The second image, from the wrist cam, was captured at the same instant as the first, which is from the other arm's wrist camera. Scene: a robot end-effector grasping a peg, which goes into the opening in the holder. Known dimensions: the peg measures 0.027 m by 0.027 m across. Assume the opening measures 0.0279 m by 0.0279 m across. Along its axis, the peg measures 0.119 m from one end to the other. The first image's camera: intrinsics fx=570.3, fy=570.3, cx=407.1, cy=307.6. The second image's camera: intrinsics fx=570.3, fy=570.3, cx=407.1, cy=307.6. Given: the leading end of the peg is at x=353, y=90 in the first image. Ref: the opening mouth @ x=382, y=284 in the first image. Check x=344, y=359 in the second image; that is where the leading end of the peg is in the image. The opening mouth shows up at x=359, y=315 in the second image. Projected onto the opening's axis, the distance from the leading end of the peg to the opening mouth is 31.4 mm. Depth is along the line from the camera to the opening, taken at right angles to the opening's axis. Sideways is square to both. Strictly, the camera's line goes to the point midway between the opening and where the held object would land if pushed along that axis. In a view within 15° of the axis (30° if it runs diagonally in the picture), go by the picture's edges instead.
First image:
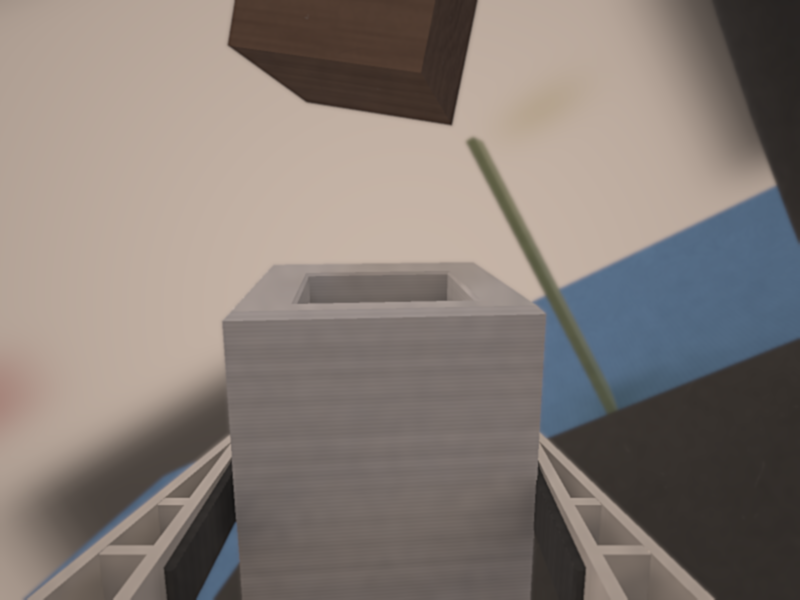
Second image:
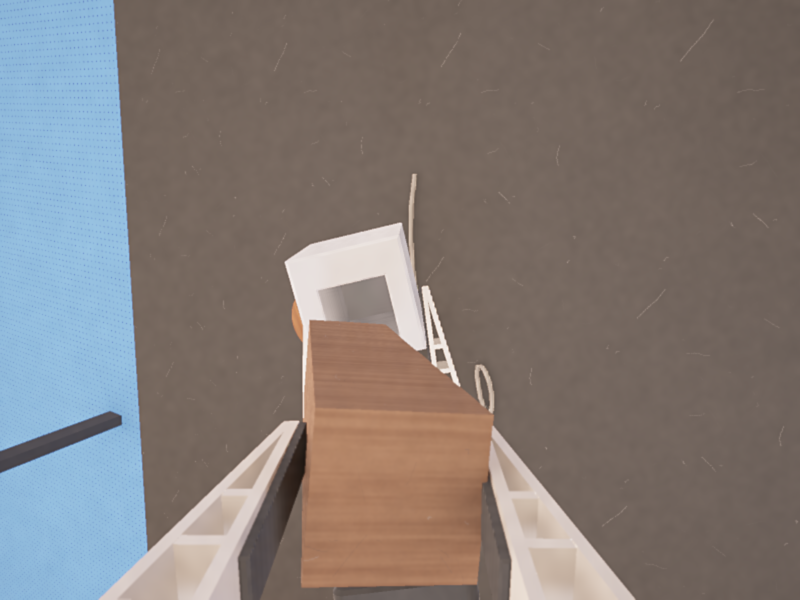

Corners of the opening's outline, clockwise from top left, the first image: x=308, y=273, x=447, y=271, x=476, y=299, x=295, y=303
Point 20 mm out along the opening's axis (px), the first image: x=381, y=169
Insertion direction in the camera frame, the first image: [0.00, 0.98, 0.22]
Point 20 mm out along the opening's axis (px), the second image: x=355, y=328
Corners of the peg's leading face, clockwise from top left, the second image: x=309, y=319, x=385, y=324, x=379, y=398, x=303, y=395
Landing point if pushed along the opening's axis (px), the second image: x=353, y=335
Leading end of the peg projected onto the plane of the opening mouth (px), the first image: x=357, y=293
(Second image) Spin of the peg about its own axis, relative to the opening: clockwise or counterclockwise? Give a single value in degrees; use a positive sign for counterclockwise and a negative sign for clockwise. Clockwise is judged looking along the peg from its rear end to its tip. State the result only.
-19.1
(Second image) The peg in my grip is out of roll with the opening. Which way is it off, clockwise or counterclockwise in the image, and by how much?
Clockwise, by 19.1°.
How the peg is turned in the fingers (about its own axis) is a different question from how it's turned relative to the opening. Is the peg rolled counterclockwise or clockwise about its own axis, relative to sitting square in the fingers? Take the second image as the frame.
Clockwise
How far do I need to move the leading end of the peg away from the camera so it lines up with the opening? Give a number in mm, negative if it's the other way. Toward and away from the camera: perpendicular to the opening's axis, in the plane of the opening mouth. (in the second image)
-9
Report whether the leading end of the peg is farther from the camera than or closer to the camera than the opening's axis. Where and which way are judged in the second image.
Farther
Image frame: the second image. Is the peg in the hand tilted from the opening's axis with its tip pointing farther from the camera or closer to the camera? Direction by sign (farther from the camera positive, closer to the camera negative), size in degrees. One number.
+11.0
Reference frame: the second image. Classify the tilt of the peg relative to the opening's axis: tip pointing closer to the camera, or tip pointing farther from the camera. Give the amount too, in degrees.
Farther, 11.0 degrees
